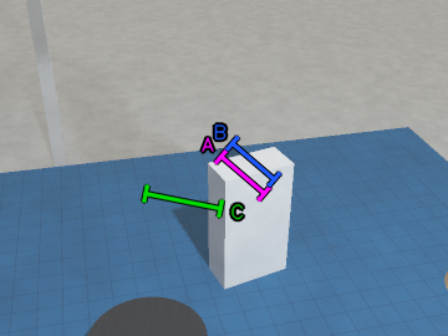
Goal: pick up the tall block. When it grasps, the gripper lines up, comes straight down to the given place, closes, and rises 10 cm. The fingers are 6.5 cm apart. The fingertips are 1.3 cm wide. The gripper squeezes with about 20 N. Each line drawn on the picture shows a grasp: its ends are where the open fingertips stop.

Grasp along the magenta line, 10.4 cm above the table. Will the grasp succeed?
Yes.
